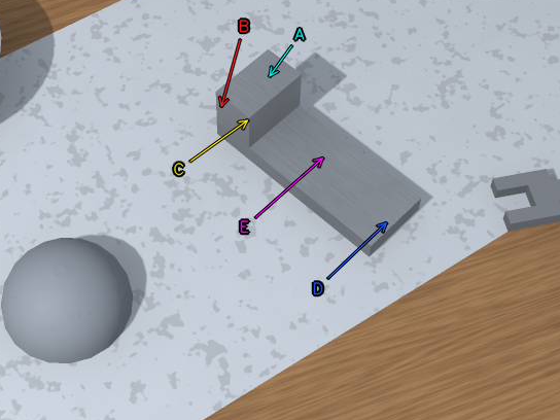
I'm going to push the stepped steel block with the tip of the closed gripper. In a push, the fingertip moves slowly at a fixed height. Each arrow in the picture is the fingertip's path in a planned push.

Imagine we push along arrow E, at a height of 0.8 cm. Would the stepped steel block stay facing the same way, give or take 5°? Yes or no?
No
